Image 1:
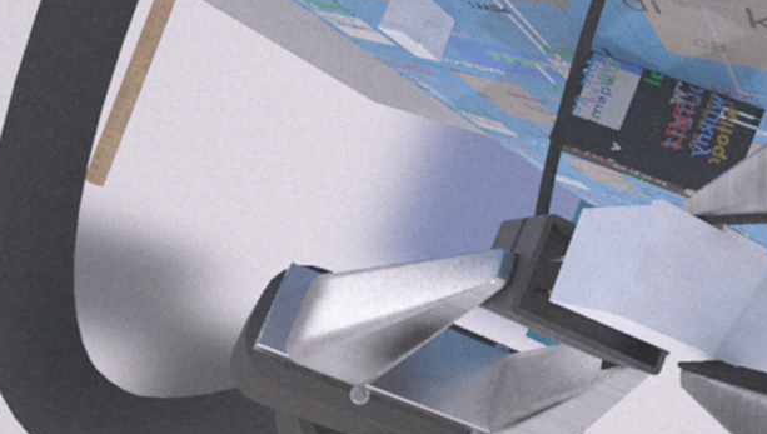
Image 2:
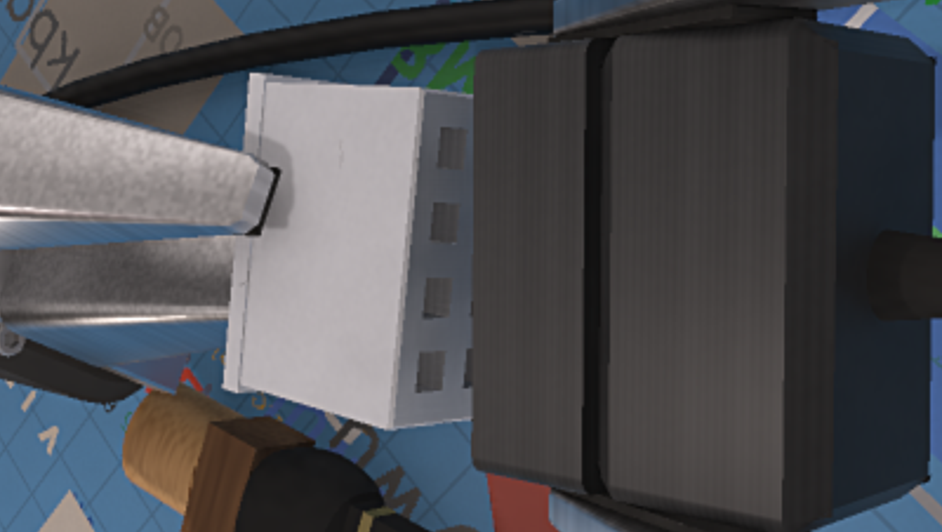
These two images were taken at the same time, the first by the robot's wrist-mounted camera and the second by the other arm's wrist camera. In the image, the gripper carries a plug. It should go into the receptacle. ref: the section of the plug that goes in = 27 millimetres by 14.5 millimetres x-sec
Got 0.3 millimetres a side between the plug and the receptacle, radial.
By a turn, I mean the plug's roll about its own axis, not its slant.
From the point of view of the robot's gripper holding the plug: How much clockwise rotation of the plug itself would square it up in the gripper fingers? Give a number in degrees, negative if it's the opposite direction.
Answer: -21
